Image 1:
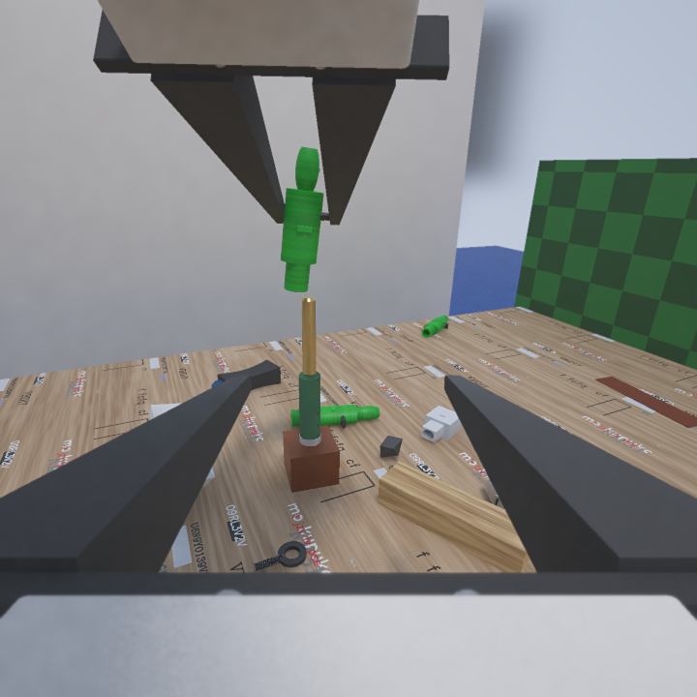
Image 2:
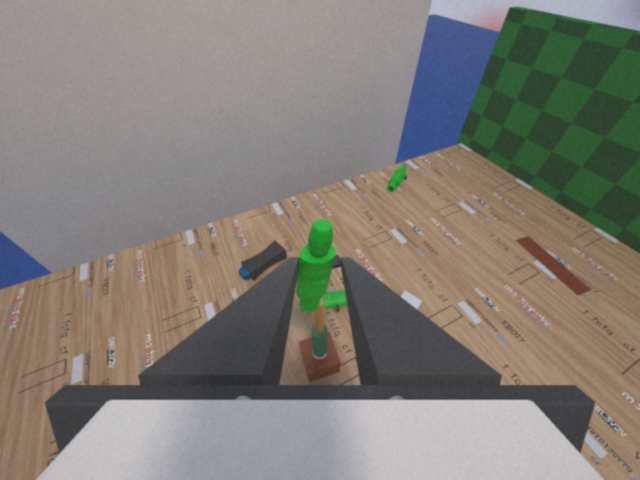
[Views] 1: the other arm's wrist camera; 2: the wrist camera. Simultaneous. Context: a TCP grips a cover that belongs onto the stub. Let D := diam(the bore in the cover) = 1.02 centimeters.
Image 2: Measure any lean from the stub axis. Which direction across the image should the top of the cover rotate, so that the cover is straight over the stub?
Left

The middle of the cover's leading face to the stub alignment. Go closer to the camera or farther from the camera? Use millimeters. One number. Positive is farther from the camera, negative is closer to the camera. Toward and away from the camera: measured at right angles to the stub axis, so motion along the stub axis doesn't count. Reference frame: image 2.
7

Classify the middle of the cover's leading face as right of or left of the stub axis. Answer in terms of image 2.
Left

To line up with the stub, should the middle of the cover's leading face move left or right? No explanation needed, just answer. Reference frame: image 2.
Right
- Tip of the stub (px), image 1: [308, 297]
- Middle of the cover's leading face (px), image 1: [295, 289]
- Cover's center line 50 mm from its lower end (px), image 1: [303, 208]
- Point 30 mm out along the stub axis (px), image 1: [307, 251]
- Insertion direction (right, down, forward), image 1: [-0.02, 0.93, 0.38]
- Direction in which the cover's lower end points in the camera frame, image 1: [-0.14, 0.92, 0.37]
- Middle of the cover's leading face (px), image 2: [309, 303]
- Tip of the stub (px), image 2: [319, 299]
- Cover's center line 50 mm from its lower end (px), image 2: [316, 263]
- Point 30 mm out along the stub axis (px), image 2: [318, 278]
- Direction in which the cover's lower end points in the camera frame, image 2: [-0.11, 0.67, 0.74]
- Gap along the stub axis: 7 mm
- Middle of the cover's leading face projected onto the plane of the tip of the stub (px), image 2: [309, 307]
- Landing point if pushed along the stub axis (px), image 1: [296, 299]

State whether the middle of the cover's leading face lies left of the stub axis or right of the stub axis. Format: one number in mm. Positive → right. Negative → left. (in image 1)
-8
